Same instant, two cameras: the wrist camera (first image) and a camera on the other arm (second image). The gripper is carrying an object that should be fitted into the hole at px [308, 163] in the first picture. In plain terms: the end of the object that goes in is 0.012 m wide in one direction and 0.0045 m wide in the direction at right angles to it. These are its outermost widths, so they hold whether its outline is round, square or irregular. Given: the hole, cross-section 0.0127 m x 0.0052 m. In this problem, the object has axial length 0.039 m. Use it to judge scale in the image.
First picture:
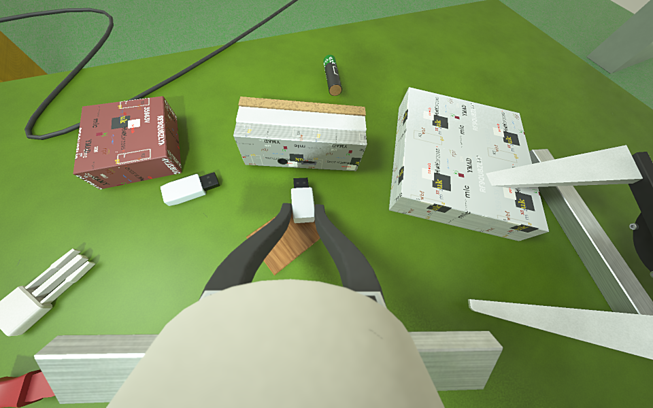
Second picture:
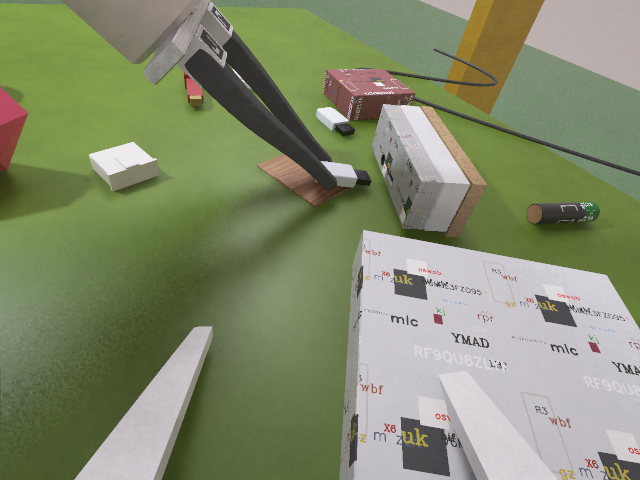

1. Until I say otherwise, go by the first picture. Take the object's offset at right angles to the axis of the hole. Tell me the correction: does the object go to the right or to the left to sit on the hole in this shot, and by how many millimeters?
To the right, 6 millimeters
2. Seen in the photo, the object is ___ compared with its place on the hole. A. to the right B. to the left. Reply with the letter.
B
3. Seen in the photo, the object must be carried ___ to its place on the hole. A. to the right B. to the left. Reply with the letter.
A
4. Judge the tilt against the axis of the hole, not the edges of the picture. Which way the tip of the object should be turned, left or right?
It should be turned to the right.
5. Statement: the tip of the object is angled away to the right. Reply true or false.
false
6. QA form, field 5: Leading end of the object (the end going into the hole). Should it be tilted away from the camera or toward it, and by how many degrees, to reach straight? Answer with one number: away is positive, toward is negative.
-8.9°
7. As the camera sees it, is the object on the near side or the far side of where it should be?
the far side
